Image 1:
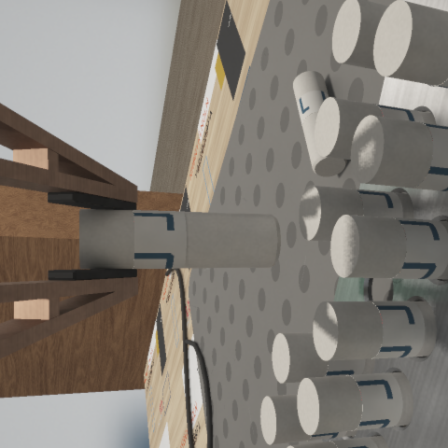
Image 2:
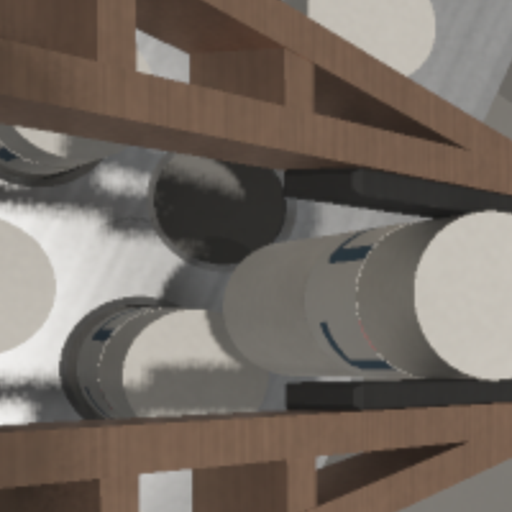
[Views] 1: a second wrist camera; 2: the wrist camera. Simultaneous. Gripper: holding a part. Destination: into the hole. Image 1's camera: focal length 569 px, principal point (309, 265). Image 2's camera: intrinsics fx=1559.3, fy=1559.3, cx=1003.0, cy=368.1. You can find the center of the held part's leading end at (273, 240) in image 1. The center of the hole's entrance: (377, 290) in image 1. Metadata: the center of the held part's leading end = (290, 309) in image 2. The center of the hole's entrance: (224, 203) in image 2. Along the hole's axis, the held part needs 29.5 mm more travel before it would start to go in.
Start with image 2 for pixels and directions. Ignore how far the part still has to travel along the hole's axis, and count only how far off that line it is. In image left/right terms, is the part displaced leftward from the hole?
Yes
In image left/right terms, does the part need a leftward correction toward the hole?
No
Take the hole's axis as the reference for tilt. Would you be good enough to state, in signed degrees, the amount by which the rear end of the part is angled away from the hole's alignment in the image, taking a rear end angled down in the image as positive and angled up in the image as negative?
-2°
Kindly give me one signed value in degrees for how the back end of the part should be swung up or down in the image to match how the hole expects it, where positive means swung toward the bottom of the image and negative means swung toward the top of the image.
+2°
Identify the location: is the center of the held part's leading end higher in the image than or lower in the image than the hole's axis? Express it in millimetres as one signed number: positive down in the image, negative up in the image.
11.4
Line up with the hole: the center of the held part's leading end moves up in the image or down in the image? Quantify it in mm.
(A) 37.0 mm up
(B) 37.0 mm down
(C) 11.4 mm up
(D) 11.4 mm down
C
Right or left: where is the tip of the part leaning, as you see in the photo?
left
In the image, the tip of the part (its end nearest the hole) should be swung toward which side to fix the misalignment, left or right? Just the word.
right
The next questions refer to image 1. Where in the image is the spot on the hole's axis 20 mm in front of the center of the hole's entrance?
(306, 289)
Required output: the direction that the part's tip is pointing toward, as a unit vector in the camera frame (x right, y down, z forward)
[0.94, -0.01, 0.35]
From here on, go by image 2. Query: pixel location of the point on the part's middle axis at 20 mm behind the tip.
(376, 303)
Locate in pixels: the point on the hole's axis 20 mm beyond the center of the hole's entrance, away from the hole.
(278, 193)
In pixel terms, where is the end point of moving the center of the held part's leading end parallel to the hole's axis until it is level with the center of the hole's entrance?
(208, 307)
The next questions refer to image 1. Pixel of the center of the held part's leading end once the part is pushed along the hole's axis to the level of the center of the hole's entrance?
(381, 245)
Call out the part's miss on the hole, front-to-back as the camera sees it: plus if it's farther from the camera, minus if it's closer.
-1.5 mm
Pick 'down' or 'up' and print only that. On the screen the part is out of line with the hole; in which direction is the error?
up
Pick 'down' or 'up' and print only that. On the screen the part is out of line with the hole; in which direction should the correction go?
down
